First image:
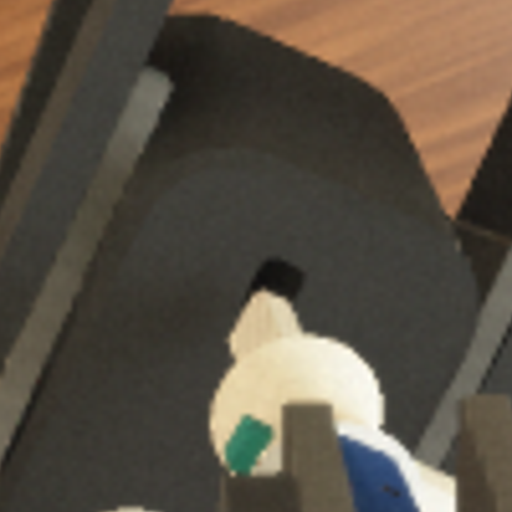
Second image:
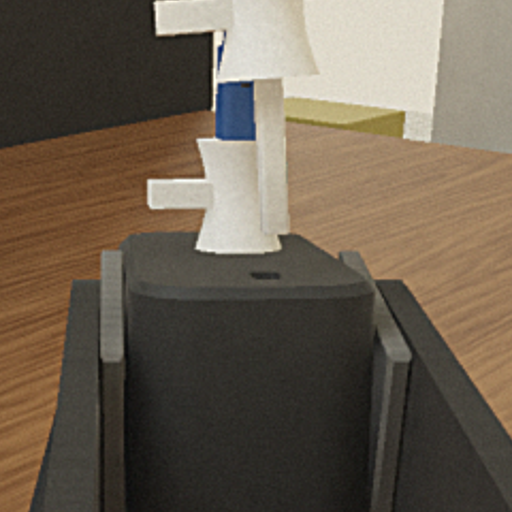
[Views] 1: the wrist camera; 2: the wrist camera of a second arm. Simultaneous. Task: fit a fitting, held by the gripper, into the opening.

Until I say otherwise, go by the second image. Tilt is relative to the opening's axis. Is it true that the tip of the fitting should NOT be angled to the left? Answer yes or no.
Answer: no
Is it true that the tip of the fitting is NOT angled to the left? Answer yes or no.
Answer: yes
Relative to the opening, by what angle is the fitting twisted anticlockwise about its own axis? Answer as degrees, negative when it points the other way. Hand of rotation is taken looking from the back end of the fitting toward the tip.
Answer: -3
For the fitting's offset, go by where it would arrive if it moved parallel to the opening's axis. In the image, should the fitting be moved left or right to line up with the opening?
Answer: Left
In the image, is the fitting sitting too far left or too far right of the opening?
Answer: Right
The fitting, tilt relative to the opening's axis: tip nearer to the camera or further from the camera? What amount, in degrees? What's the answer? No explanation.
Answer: further, 1°
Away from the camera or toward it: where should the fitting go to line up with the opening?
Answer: Toward it
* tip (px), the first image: [258, 322]
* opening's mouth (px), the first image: [271, 295]
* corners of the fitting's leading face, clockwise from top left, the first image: [257, 286], [292, 302], [260, 358], [225, 342]
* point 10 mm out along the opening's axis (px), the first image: [286, 349]
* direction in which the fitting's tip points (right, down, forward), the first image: [-0.07, -0.49, 0.87]
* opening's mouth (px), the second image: [265, 275]
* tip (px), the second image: [274, 232]
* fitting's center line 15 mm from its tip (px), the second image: [267, 78]
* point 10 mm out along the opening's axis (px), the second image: [267, 174]
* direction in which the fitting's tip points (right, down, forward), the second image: [0.07, 0.97, 0.22]
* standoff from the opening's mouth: 4.2 mm
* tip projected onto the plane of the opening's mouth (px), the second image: [273, 274]
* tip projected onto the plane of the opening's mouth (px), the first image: [253, 300]
